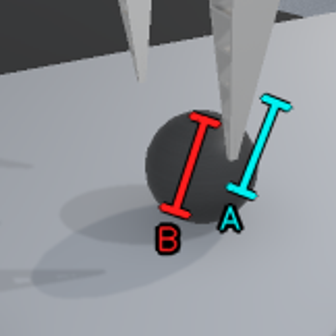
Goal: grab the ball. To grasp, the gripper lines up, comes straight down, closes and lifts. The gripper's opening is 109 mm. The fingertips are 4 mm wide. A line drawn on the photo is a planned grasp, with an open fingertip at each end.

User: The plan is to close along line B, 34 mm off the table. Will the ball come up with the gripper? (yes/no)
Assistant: yes
